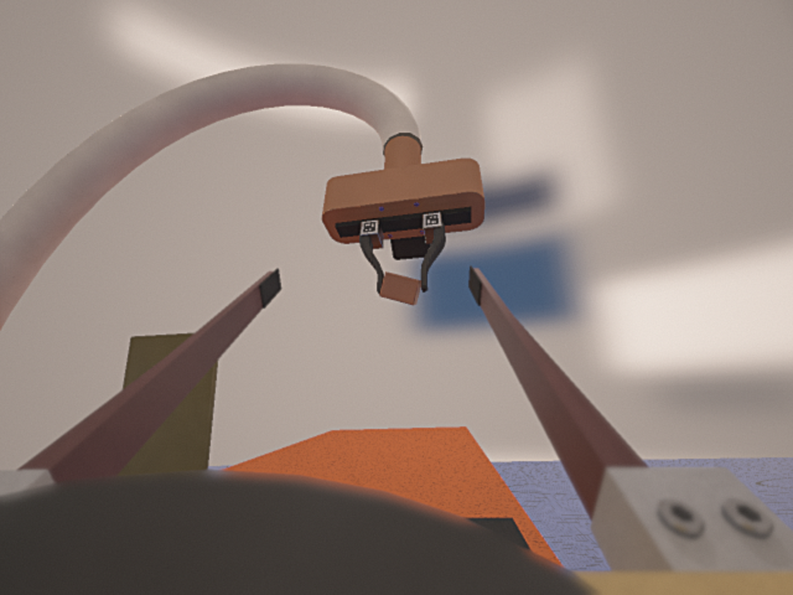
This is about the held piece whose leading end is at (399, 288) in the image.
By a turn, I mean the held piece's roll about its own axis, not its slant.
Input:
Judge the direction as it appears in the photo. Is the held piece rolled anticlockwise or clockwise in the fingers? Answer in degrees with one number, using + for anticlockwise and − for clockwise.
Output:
-19
